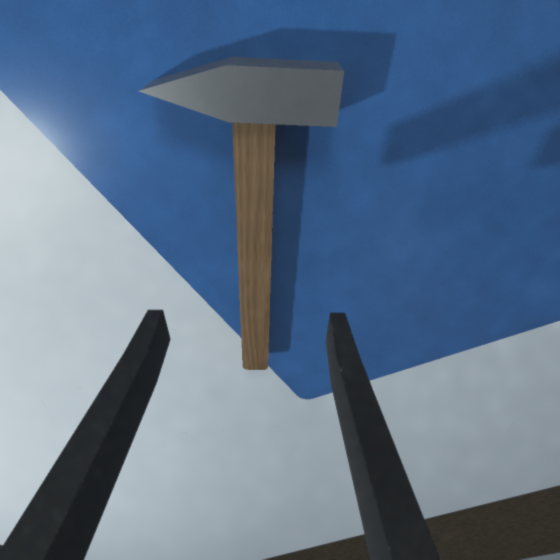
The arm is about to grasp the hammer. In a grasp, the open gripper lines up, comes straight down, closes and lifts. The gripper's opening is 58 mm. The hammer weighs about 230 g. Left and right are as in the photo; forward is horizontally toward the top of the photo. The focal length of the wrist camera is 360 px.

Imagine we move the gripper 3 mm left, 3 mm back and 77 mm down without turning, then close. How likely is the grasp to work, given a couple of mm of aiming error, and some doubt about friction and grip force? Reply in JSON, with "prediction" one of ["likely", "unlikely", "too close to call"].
{"prediction": "likely"}

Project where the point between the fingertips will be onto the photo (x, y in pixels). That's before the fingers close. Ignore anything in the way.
(253, 225)

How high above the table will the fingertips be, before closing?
9 mm

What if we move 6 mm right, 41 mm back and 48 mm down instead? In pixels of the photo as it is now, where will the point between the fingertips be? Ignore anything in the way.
(270, 313)

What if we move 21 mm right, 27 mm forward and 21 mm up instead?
(313, 314)

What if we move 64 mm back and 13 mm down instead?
(256, 395)

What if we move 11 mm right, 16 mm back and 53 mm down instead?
(277, 272)

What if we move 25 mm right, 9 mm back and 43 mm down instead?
(309, 273)

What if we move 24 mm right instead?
(315, 326)

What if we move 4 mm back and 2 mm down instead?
(248, 330)

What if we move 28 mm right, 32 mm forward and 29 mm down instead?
(323, 208)
